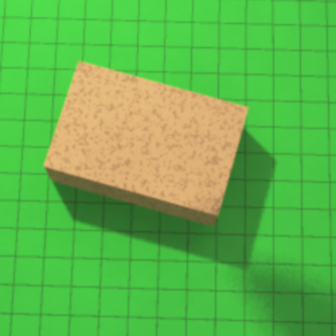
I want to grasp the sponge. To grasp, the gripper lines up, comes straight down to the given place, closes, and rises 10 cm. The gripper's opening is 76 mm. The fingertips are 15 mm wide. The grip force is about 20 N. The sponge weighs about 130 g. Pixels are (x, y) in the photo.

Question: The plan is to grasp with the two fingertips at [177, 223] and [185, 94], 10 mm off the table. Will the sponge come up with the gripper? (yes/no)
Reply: yes
